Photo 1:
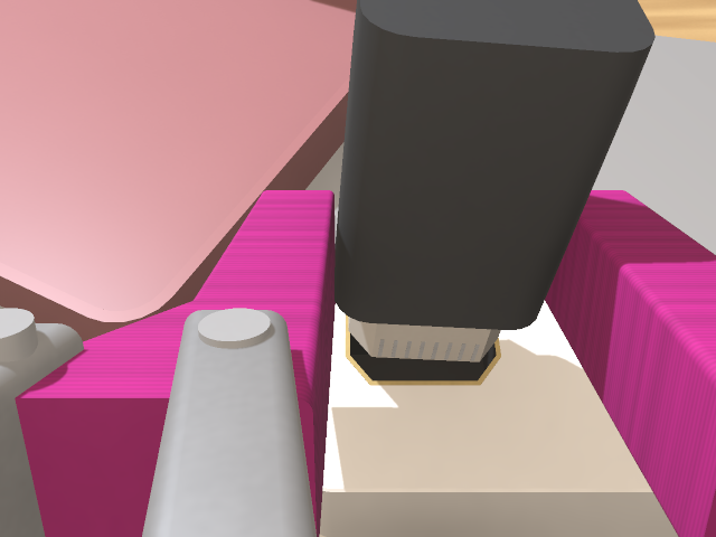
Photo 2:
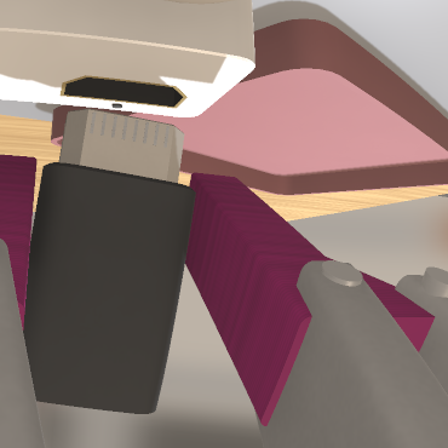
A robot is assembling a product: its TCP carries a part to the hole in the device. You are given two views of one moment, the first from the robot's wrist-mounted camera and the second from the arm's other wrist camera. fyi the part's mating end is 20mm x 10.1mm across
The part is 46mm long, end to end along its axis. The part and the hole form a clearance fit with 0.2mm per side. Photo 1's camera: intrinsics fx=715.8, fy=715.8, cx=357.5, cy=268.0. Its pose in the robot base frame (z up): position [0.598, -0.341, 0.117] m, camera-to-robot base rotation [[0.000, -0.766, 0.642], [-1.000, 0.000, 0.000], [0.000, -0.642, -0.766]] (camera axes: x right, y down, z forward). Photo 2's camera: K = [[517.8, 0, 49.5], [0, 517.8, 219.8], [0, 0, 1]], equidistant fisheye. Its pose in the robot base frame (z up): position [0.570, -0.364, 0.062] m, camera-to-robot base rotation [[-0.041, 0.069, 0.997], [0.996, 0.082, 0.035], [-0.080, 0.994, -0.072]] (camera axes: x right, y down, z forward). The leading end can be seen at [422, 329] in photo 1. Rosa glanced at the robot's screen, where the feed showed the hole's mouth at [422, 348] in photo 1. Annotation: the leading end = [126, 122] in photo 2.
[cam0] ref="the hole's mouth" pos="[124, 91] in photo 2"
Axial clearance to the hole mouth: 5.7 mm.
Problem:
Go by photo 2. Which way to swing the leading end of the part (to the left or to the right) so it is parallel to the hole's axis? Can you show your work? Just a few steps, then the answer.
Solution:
Leading end at [126, 122]
30 mm back along its center line: [97, 300]
If it were straight, that would be at [114, 302]
The difference has a component of 16.6 px to the left
At about 6.09 px/mm, that's 16.6 / 6.09 = 2.7 mm
Its tail end leans asin(2.7 / 30) = 5° that way, so its leading end points to the right
Answer: Left

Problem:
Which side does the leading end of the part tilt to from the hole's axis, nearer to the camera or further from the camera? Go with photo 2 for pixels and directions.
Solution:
Nearer

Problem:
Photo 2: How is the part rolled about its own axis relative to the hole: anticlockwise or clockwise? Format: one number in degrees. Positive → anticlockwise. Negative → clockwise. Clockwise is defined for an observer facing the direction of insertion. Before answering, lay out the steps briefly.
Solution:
Across its leading end, its midline runs from [67, 111] to [183, 133]
Matched to the hole, that would run from [67, 111] to [183, 133]
So it's rolled about 0°
Answer: 0

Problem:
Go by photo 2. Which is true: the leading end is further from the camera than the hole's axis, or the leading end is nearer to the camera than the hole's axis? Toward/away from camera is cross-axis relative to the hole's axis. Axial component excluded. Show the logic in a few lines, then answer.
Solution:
Photo 2: leading end at [126, 122], hole at [124, 91]
Photo 1: leading end at [422, 329], hole at [422, 348]
Let g be the gap along the axis, d the offset away from photo 2's camera, and s the offset to the right in photo 2
s ≈ 0.5 mm
In photo 2 it looks 5.2 mm out along the axis: 0.95 g + 0.32 d = 5.2
In photo 1 it looks 2.5 mm out along the axis: 0.56 g + 0.79 d - 0.27 s = 2.5
Solving: g = 5.7 mm, d = -0.7 mm
Answer: Nearer

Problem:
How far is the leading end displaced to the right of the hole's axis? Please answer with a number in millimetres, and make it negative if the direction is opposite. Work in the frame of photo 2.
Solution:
0.5

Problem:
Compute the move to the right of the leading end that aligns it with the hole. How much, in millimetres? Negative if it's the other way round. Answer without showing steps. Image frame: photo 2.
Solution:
-0.5
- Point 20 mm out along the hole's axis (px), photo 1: [434, 255]
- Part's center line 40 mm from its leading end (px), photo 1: [487, 64]
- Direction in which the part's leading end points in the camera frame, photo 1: [-0.08, 0.68, 0.73]
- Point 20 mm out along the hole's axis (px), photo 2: [118, 207]
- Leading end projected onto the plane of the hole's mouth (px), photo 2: [128, 90]
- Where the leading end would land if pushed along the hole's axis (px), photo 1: [420, 353]

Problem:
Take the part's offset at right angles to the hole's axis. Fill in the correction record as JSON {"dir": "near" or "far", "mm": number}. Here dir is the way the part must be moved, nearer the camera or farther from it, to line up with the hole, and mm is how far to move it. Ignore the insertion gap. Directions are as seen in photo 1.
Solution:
{"dir": "far", "mm": 0.8}

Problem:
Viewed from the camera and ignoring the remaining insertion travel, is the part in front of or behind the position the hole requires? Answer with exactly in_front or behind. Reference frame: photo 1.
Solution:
in_front
